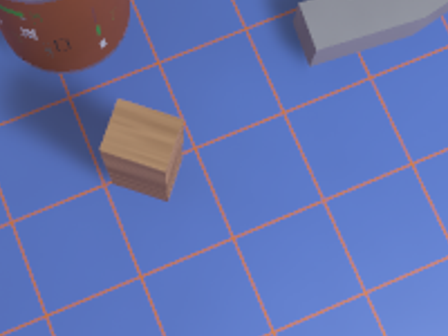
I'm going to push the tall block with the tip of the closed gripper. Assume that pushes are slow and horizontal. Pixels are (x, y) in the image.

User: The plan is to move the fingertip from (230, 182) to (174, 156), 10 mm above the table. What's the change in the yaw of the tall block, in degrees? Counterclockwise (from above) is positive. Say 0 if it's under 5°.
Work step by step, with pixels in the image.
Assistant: In the image, it goes mostly left.
The center of mass is at (144, 154). Projected to the push's height, it's at (147, 167).
The push's line passes above the center of mass.
Pushing left, above the center of mass, turns it counterclockwise.
Answer: 37
